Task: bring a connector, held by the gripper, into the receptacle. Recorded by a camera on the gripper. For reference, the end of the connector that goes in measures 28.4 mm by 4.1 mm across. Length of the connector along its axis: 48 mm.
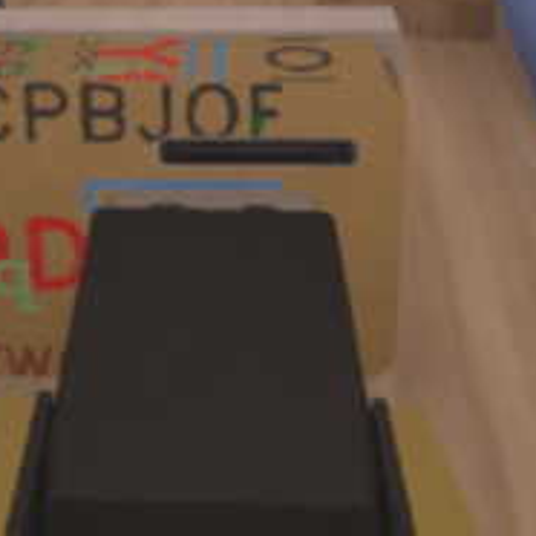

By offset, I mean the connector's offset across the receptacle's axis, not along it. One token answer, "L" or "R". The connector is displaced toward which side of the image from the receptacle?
L
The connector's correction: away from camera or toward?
Toward the camera.
